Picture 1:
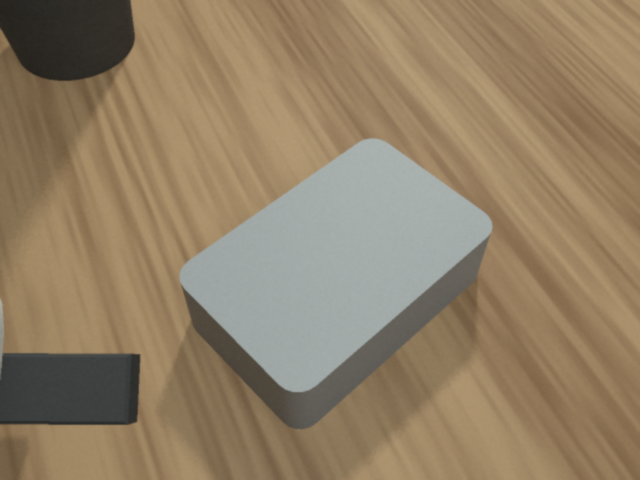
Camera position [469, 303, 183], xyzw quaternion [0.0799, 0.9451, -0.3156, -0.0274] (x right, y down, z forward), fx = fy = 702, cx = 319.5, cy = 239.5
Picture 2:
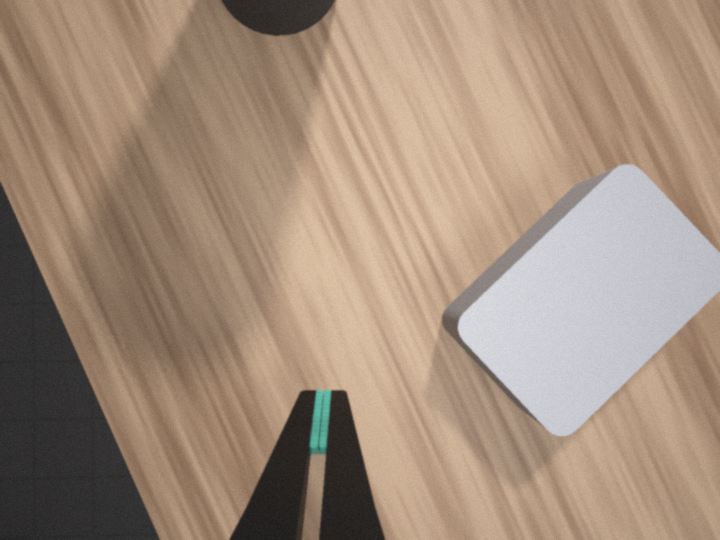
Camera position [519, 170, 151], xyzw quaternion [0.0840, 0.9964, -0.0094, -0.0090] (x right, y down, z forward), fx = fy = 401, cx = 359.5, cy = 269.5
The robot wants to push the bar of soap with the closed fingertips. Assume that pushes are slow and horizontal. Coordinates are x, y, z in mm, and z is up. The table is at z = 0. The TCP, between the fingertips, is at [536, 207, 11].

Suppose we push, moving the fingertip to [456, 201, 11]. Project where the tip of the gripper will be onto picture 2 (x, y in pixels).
[547, 335]

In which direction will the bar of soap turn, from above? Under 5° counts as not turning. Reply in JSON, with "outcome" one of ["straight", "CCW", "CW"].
{"outcome": "CCW"}

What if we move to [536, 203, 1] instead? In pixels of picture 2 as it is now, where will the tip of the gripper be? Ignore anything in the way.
[324, 375]

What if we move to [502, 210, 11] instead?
[422, 384]

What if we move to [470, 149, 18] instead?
[489, 191]

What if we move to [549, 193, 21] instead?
[275, 366]
